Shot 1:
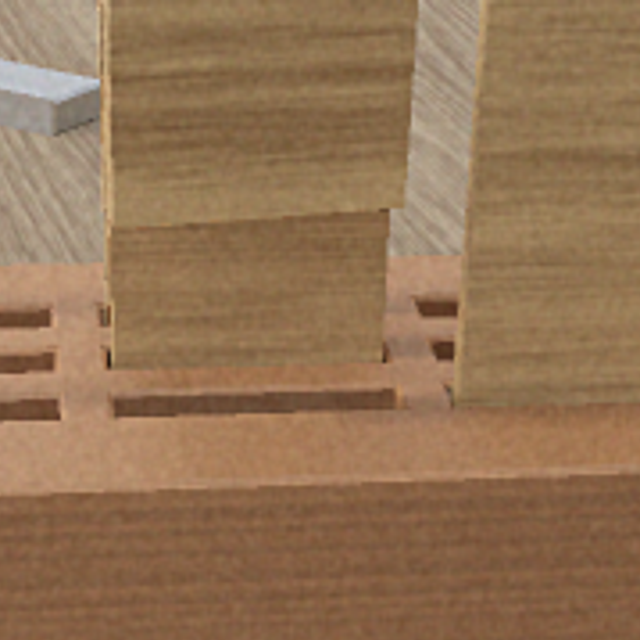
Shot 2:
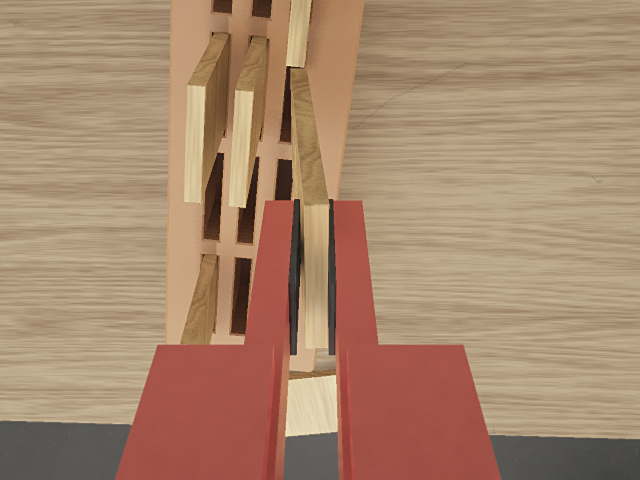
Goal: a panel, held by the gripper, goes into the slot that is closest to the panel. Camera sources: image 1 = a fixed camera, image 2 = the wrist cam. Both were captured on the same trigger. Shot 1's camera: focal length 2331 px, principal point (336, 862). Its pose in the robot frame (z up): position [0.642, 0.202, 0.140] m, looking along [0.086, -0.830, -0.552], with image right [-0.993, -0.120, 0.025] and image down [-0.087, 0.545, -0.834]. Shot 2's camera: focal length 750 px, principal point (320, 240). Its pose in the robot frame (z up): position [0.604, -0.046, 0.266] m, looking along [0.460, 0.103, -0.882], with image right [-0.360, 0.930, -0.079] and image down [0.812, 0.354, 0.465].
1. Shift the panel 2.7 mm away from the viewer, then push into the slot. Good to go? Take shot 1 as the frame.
Not yet. Tilt the panel's back end 3.6 degrees away from the viewer, pivoting on its tip. Turn it 6.4 degrees clockwise, as seen from its back end. Then make that move, and guide it straight in.
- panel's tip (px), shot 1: (256, 210)
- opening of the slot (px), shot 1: (257, 399)
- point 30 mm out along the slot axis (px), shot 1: (262, 140)
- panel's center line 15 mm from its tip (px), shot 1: (259, 73)
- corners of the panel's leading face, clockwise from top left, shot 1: (105, 211), (393, 190), (404, 209), (113, 230)
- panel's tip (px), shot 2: (299, 122)
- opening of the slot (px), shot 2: (292, 94)
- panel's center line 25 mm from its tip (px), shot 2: (302, 155)
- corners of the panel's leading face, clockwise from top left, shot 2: (290, 68), (306, 68), (307, 173), (292, 173)
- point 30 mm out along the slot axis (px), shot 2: (289, 126)
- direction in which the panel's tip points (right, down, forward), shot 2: [-0.06, -0.48, 0.87]
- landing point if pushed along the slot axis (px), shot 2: (300, 97)
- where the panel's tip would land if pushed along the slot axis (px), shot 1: (253, 410)
